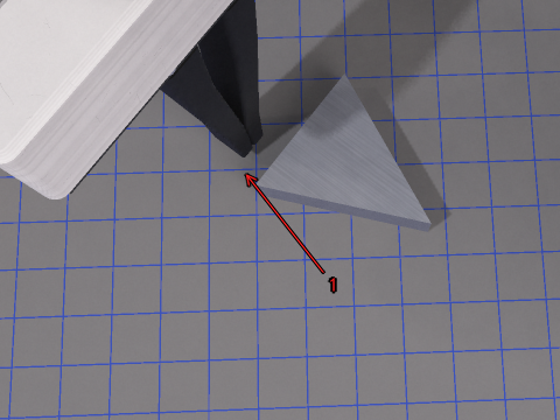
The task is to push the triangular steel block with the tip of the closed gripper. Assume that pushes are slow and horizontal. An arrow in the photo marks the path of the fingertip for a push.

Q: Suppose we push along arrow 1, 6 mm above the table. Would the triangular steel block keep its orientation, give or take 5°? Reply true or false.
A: false

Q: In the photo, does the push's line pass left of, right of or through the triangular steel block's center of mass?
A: Left of it

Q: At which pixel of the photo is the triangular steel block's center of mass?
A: (343, 165)

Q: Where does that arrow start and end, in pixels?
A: From (323, 272) to (246, 175)
